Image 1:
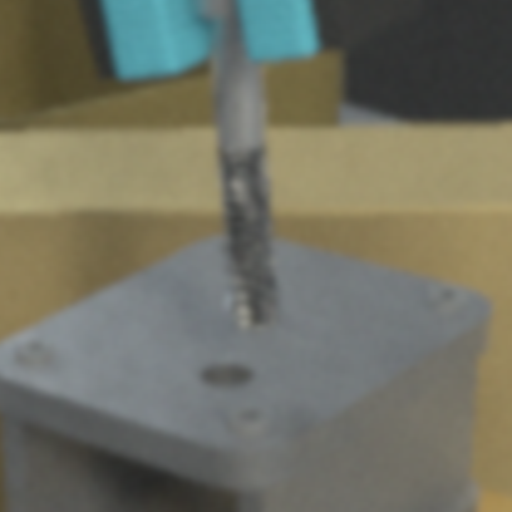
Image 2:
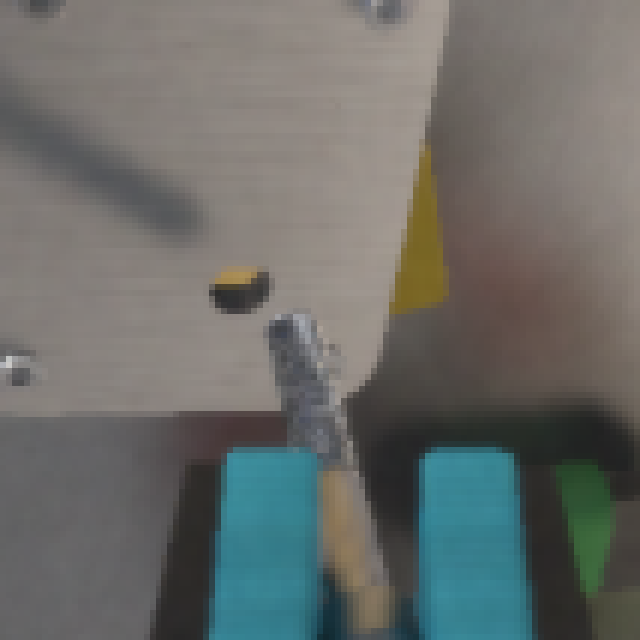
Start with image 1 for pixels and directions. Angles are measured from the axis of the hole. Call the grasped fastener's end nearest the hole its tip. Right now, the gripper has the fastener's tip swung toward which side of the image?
Right

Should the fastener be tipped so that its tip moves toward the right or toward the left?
Its tip should move toward the left.

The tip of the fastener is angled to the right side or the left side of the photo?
It is angled to the right side.

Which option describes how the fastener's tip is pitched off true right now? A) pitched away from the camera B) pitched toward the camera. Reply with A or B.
A

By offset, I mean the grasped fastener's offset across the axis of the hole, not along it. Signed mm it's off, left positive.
-3 mm

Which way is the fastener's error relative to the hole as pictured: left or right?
Right

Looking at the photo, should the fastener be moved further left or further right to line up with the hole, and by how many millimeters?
Further left, 3 mm

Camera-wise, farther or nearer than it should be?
Nearer

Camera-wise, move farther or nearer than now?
Farther
